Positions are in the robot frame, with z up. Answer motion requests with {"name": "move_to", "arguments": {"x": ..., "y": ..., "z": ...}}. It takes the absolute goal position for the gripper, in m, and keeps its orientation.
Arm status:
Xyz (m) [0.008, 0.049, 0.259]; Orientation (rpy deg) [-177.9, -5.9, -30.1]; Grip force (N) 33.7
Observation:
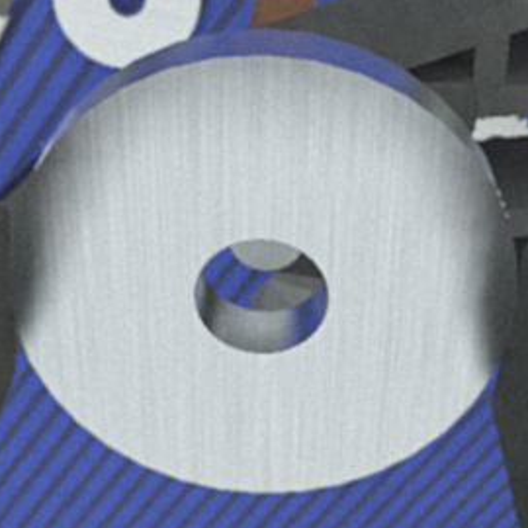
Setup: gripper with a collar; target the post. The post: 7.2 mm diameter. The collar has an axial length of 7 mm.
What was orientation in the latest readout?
[-177.9, -5.9, -30.1]
